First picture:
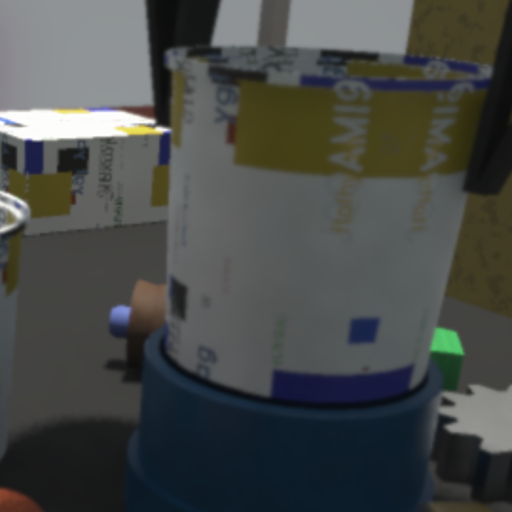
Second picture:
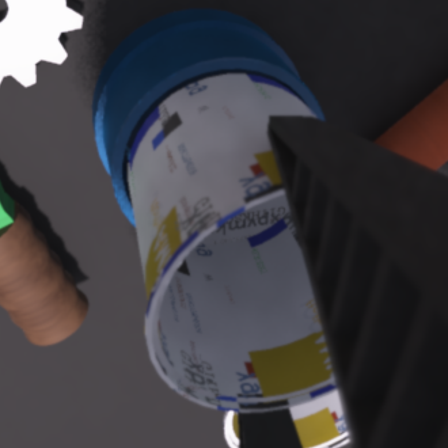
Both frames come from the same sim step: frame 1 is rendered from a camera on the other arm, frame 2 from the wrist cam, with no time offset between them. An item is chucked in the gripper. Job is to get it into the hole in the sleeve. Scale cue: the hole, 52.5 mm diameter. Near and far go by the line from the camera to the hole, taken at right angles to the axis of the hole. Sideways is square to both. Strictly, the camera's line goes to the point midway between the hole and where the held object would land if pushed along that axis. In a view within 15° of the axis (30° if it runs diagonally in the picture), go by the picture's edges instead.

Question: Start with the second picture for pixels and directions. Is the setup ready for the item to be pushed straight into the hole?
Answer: Yes. It's lined up and straight, so guide it straight in.
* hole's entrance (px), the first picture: (290, 355)
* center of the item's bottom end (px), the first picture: (292, 350)
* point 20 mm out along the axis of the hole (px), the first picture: (303, 258)
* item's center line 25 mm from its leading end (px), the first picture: (308, 227)
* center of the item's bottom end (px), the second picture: (226, 165)
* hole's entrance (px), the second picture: (223, 164)
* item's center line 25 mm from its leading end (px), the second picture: (254, 221)
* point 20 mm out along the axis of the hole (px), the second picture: (245, 207)
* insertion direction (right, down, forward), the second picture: [-0.12, -0.54, 0.83]
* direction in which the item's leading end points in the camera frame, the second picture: [-0.12, -0.54, 0.83]
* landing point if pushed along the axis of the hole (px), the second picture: (224, 163)
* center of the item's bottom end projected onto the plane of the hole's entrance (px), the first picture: (291, 356)
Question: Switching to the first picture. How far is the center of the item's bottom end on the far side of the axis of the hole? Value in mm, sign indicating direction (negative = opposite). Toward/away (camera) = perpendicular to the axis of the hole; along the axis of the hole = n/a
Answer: -0.3
